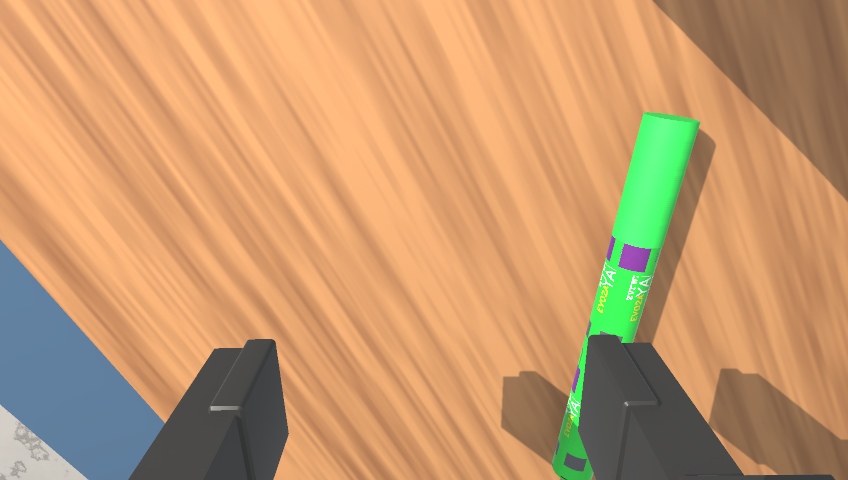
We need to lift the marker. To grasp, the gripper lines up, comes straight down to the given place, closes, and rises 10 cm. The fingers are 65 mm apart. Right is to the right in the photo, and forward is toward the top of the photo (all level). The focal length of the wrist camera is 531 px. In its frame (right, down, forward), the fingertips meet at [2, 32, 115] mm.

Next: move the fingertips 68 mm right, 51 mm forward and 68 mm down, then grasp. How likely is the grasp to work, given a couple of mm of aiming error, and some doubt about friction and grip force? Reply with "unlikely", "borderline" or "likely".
likely
